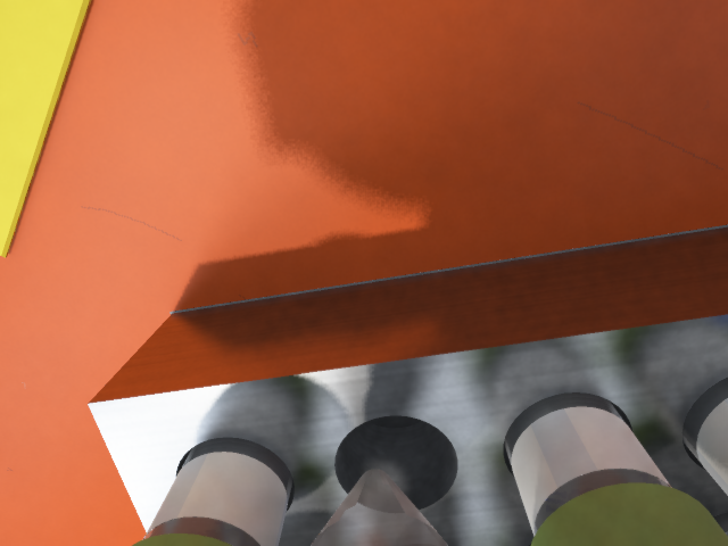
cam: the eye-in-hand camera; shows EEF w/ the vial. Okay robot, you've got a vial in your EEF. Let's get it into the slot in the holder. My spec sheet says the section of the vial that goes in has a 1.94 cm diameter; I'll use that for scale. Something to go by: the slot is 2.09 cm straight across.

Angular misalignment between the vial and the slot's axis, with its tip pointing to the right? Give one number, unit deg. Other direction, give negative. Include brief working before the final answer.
Tip at x=375, y=481
10 mm back along its center line: x=377, y=529
If it were straight, that would be at x=373, y=534
The difference has a component of 3.3 px to the right
At about 7.06 px/mm, that's 3.3 / 7.06 = 0.5 mm
Its tail end leans asin(0.5 / 10) = 3° that way, so its tip points to the left
So: -3
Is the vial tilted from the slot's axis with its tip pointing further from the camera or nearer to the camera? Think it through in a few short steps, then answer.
Tip at x=375, y=481
10 mm back along its center line: x=377, y=529
If it were straight, that would be at x=373, y=534
The difference has a component of 5.1 px nearer to the camera
At about 5.25 px/mm, that's 5.1 / 5.25 = 1.0 mm
Its tail end leans asin(1.0 / 10) = 6° that way, so its tip points further from the camera
So: Further
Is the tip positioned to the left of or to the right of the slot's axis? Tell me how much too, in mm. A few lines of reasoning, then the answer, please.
Tip at x=375, y=481, slot at x=396, y=466
Gap along the axis ≈ 4.4 mm
Pushed straight in, it lands at x=375, y=462
Its miss has a component of 20.3 px to the left
Scale that way ≈ 5.9 px/mm
Offset = 20.3 / 5.9 = 3.4 mm
So: Left, 3.4 mm
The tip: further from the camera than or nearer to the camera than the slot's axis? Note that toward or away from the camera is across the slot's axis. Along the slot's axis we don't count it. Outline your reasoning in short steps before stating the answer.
Tip at x=375, y=481, slot at x=396, y=466
Gap along the axis ≈ 4.4 mm
Pushed straight in, it lands at x=375, y=462
Its miss has a component of 4.3 px nearer to the camera
Scale that way ≈ 4.68 px/mm
Offset = 4.3 / 4.68 = 0.9 mm
So: Nearer
